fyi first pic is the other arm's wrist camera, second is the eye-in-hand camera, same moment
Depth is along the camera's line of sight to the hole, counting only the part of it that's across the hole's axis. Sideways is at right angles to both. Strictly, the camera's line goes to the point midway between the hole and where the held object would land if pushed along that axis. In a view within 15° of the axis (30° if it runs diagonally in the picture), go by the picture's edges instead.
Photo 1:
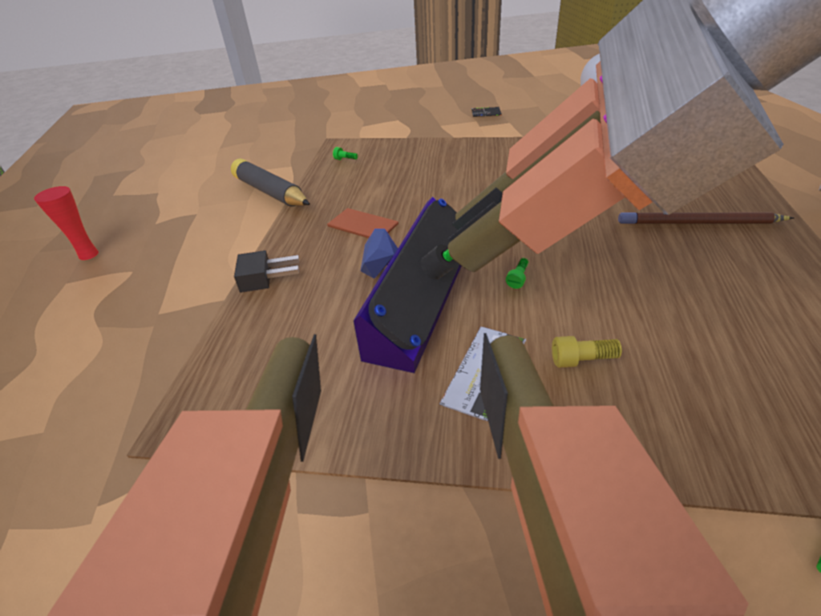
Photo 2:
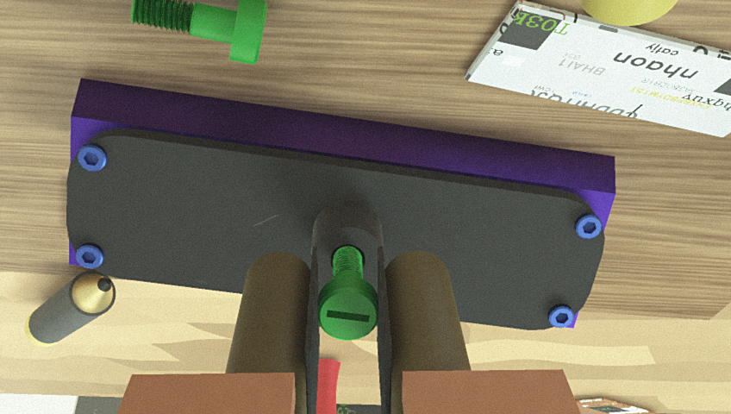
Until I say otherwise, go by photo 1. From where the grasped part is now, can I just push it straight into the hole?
Yes. It's lined up and straight, so push it straight in.
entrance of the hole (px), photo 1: (446, 256)
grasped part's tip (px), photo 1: (447, 256)
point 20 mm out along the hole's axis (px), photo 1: (471, 237)
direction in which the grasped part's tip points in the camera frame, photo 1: [-0.60, 0.43, 0.67]
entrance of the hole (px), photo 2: (347, 260)
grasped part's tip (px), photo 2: (347, 258)
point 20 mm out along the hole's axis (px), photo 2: (348, 311)
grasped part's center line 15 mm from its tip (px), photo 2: (347, 295)
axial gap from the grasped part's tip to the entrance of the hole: 0.2 mm
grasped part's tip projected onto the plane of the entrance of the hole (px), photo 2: (347, 257)
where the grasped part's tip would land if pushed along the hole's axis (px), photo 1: (447, 256)
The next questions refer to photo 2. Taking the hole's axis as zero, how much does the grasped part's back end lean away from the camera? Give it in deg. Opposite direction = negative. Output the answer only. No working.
0
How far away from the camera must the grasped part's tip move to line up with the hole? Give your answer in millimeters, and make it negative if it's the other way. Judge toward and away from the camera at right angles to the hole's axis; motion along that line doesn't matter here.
0.6
